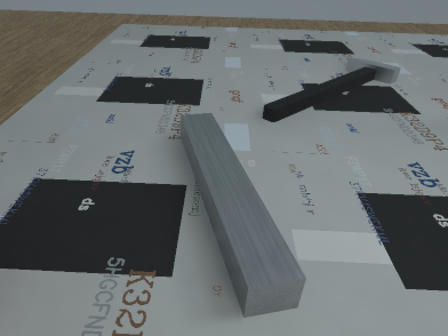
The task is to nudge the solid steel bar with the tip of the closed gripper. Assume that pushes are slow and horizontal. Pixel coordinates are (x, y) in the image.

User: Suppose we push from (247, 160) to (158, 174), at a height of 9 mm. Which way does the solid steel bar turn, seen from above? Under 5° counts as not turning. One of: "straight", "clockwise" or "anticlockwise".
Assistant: anticlockwise
